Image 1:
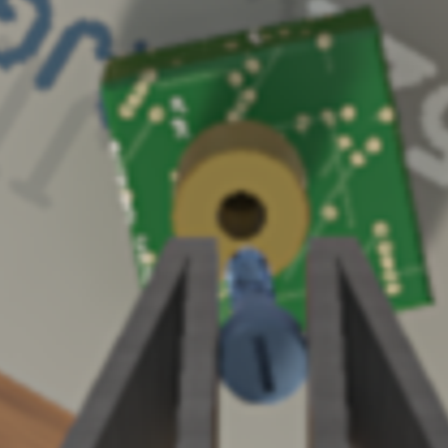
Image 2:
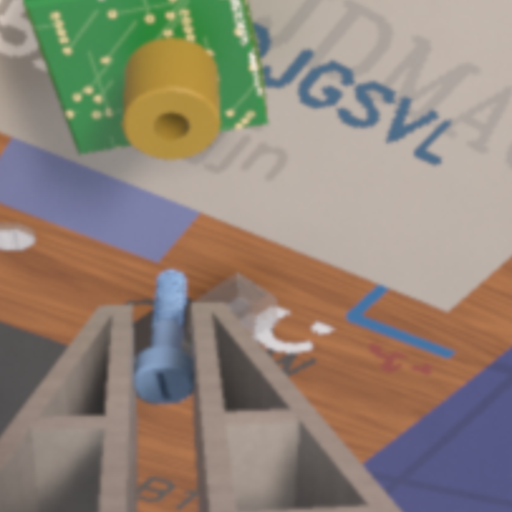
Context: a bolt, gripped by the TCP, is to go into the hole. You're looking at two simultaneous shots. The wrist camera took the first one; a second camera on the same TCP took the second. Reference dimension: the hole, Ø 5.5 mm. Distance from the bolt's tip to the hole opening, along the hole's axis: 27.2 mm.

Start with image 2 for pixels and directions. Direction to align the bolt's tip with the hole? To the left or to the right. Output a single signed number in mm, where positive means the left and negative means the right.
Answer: 0

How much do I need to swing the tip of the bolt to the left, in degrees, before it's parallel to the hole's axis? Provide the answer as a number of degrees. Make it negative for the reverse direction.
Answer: 3

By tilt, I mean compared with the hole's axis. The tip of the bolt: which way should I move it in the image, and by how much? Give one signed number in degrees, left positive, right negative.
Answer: 3°

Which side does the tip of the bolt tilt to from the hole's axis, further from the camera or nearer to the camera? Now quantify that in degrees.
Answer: Further, 6 degrees

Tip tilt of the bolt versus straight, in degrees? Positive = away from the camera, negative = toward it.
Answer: +6°

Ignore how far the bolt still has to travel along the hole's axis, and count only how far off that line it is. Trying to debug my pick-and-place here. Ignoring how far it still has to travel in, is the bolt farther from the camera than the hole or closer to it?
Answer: Farther

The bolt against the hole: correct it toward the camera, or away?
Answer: toward the camera
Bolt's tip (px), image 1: [247, 267]
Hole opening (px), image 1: [241, 215]
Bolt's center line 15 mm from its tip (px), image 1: [260, 342]
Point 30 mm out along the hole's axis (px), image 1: [246, 312]
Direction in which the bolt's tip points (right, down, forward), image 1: [-0.08, -0.14, 0.99]
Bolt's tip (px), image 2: [171, 280]
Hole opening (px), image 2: [171, 126]
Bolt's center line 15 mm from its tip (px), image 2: [165, 363]
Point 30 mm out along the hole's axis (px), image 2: [172, 281]
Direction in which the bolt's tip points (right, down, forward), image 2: [0.07, -0.65, 0.76]
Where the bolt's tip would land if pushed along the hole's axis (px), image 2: [170, 142]
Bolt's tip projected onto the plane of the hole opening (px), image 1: [242, 186]
